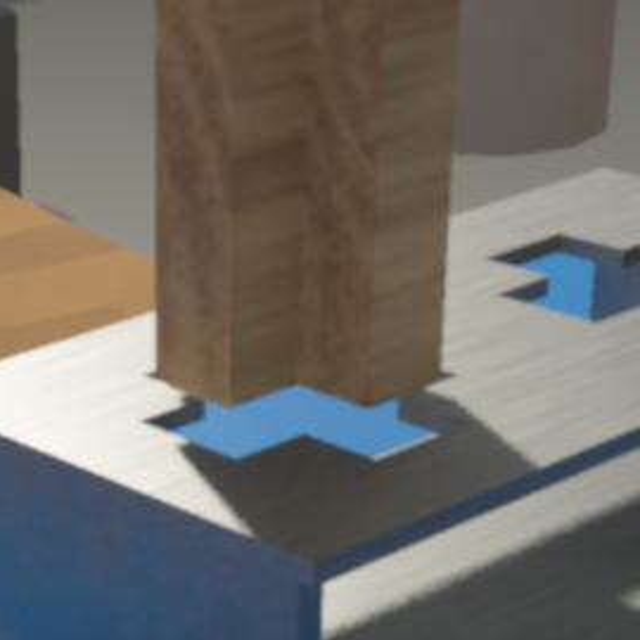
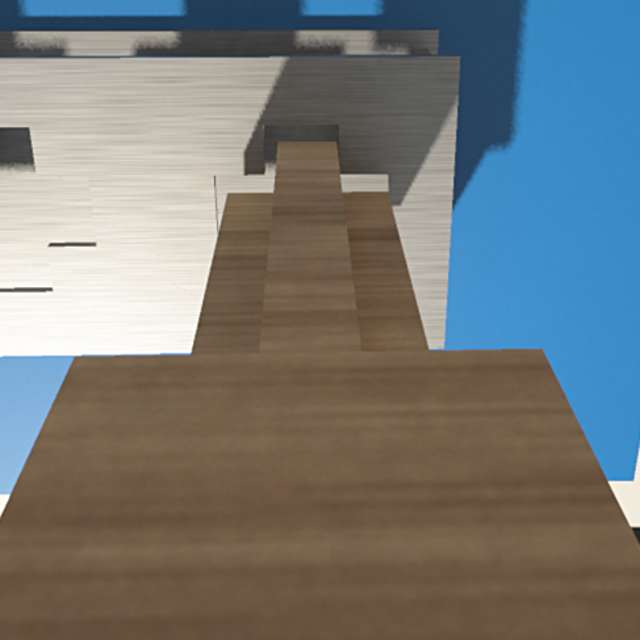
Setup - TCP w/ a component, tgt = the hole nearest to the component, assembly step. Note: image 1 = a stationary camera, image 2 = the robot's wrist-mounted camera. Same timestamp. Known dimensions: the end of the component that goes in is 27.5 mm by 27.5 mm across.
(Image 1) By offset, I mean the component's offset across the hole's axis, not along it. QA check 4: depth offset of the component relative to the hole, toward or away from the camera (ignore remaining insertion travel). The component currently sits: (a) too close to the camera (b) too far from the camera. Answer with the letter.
a

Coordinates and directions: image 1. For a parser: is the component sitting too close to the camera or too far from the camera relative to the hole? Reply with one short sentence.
It is too close to the camera.

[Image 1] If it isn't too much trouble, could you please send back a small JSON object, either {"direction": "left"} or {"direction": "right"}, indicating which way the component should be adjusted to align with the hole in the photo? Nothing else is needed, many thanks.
{"direction": "right"}
